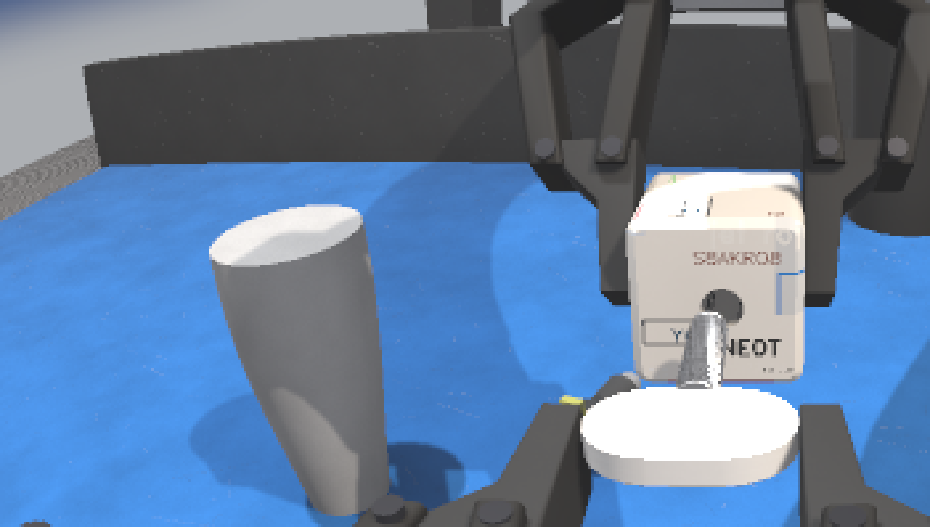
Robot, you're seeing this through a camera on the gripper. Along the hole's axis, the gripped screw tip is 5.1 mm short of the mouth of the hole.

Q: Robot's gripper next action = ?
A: Swing the gripped screw's back end 3° away from the camera, pivoting on its tip. Move the gripped screw 2 mm right and 3 mm toward the camera. Then push it straight in.

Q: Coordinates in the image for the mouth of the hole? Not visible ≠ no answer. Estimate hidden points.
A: [721, 308]

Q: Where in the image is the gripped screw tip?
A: [708, 329]

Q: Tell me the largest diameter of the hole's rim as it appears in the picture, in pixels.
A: 43 px

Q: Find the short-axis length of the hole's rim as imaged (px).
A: 39 px

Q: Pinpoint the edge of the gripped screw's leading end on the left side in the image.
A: [690, 326]

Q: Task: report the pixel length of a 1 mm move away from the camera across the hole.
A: 4.5

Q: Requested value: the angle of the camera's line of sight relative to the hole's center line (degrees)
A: 23°

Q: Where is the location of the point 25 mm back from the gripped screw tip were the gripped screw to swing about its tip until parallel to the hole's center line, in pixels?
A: [699, 388]

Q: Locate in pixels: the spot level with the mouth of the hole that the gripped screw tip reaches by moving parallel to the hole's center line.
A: [710, 318]
